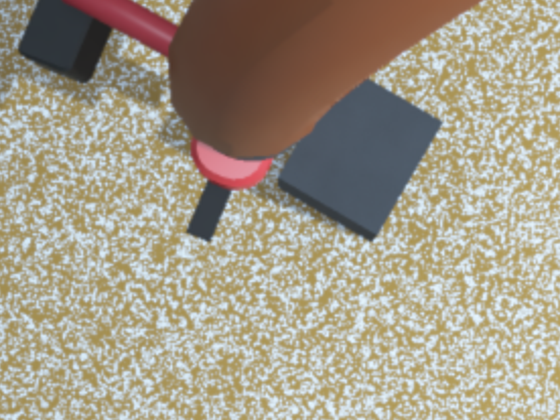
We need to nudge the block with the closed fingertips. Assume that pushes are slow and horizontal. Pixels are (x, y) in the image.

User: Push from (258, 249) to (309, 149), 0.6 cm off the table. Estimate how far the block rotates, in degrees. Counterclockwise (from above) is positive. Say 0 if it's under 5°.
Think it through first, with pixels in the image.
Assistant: In the image, it goes mostly up.
The center of mass is at (358, 156). Projected to the push's height, it's at (356, 161).
The push's line passes left of the center of mass.
Pushing up, left of the center of mass, turns it clockwise.
Answer: -31
